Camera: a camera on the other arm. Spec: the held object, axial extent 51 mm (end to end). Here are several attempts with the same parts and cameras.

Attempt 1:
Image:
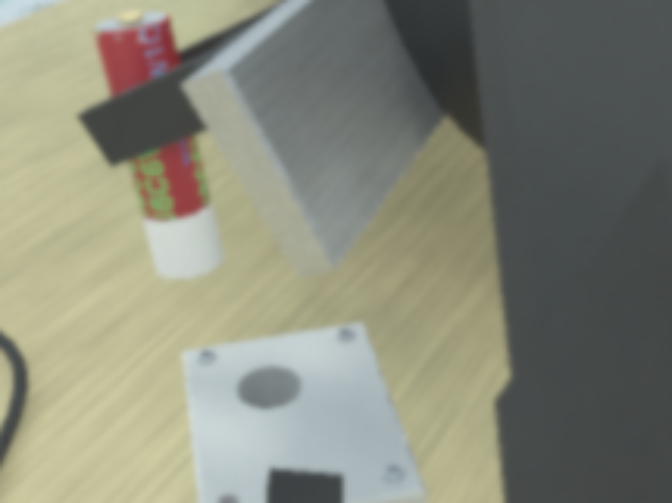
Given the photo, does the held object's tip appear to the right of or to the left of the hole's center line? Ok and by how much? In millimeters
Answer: left, 12.9 mm
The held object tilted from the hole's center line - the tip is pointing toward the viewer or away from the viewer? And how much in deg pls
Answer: toward, 8°

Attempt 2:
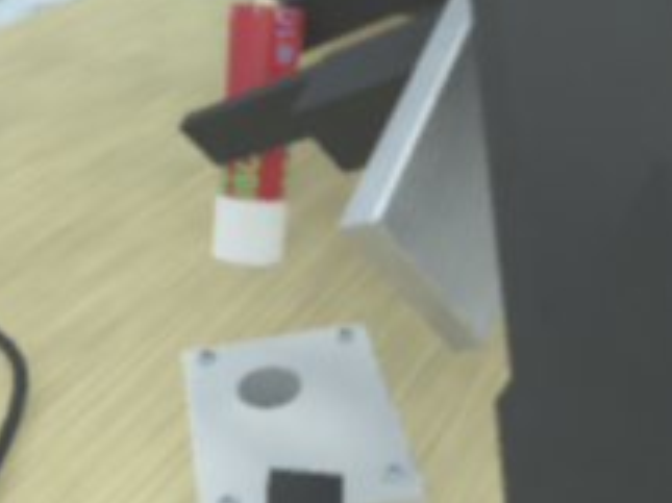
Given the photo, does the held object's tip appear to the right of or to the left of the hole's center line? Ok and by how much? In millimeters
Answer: left, 1.2 mm
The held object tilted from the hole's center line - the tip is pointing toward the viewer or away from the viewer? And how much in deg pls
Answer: toward, 19°

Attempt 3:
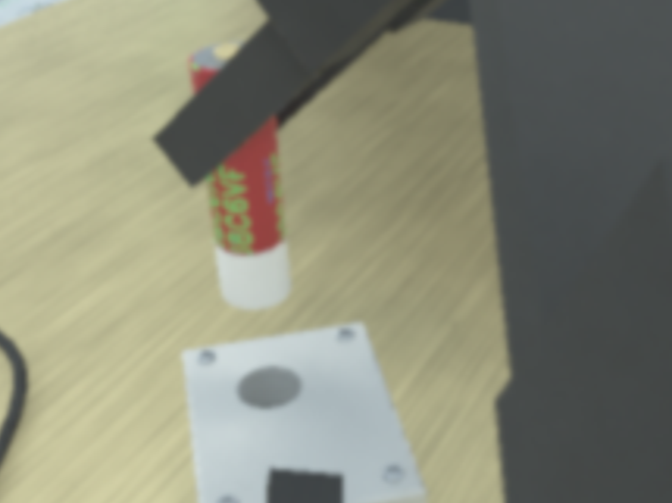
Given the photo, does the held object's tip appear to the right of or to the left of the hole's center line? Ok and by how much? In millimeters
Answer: left, 0.2 mm
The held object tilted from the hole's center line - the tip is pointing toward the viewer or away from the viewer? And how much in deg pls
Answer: 0°

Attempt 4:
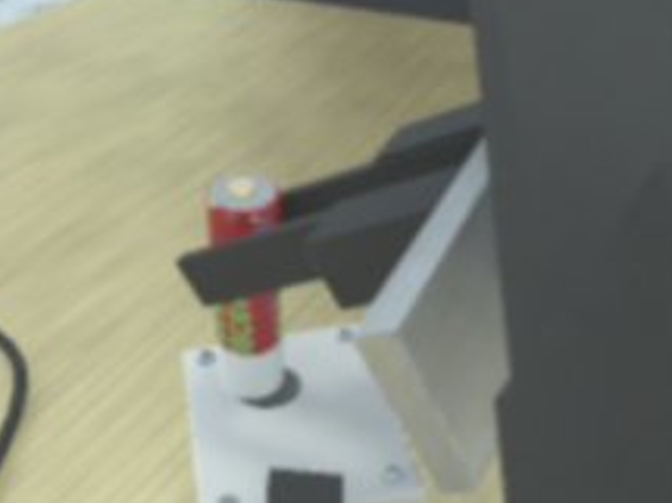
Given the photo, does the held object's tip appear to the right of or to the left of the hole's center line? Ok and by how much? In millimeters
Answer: left, 3.7 mm
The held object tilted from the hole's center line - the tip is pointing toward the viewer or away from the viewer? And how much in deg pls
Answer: away, 5°

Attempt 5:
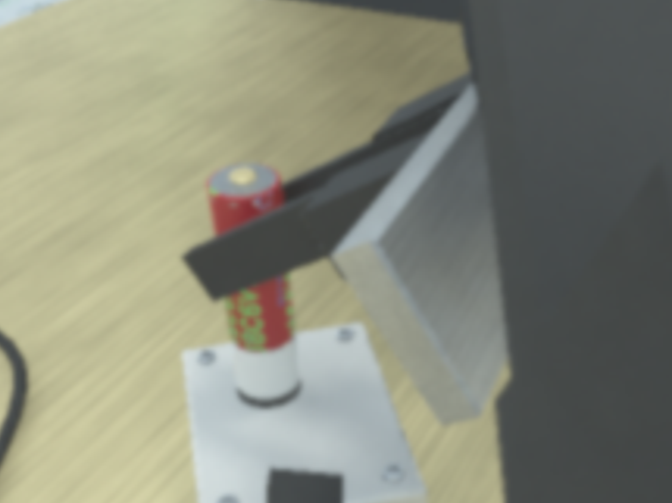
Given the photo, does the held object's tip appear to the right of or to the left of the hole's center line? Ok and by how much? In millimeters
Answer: 0.0 mm
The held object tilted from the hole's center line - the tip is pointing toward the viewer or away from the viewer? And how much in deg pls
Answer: 0°

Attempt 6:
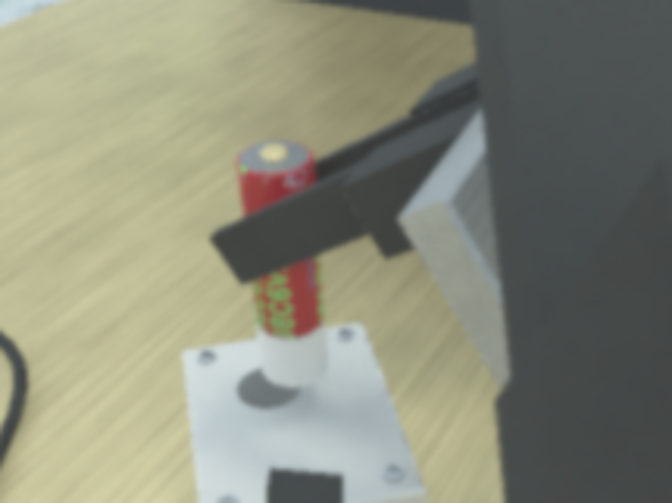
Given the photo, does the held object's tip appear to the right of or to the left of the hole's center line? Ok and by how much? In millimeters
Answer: right, 6.2 mm
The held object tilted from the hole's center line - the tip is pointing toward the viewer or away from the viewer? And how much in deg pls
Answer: 0°

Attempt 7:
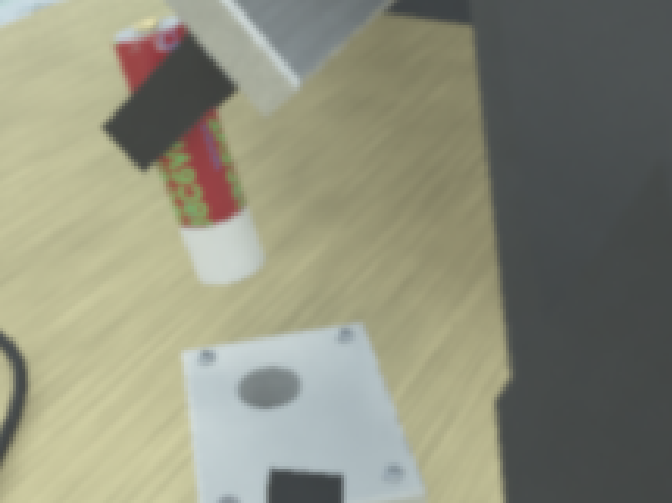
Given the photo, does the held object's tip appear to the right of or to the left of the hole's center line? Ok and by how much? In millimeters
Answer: left, 4.6 mm
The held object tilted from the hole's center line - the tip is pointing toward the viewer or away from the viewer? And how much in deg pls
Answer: toward, 8°

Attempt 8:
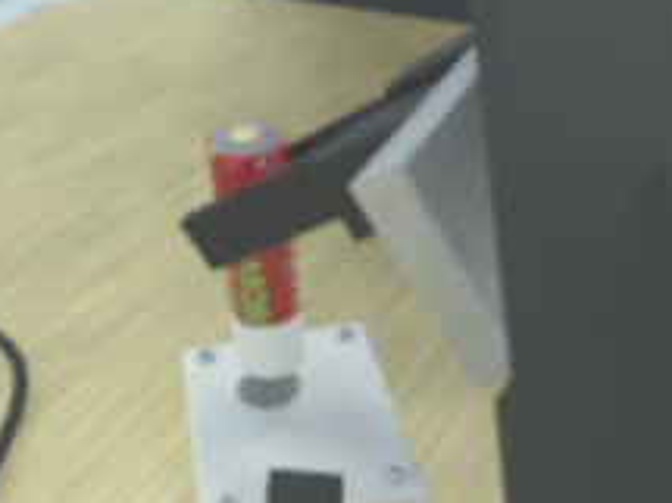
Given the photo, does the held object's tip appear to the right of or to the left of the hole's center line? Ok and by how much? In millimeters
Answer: right, 1.3 mm
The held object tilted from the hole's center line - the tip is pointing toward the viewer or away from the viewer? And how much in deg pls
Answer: 0°
